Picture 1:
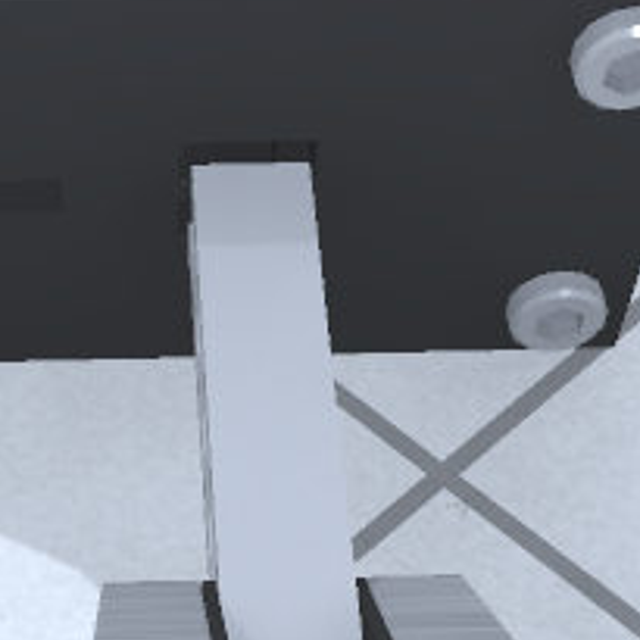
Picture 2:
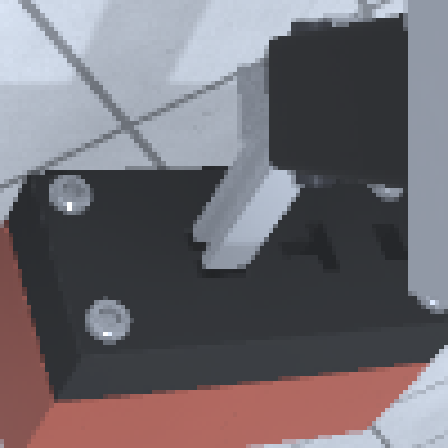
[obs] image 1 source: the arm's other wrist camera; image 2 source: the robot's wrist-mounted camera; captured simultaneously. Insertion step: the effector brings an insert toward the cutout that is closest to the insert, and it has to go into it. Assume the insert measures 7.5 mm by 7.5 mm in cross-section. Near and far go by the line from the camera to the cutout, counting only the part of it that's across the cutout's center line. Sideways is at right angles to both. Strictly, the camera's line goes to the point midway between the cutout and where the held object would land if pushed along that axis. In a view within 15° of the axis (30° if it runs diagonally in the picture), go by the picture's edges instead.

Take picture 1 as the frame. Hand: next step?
It's lined up and straight, so slide it straight in.

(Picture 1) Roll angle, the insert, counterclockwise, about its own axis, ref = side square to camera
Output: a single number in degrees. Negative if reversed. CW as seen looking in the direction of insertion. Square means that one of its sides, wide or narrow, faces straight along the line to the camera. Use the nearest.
-7

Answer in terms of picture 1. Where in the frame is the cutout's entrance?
[246, 191]

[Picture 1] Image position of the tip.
[247, 204]

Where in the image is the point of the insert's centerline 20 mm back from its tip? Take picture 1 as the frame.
[268, 448]

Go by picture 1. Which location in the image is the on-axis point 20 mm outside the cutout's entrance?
[267, 431]

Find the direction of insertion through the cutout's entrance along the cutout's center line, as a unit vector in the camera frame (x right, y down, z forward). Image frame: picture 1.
[-0.01, -0.83, 0.56]

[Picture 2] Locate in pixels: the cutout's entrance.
[216, 253]

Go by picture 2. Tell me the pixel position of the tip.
[218, 248]

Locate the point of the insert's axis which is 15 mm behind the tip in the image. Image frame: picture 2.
[255, 193]

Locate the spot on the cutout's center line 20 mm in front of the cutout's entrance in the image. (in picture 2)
[265, 179]

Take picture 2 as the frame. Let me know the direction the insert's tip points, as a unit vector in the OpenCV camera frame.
[-0.24, 0.64, 0.73]

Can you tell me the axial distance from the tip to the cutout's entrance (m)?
0.0010

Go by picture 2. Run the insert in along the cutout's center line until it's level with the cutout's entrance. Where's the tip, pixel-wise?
[216, 252]

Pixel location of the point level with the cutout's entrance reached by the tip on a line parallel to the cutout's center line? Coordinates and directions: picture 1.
[246, 193]
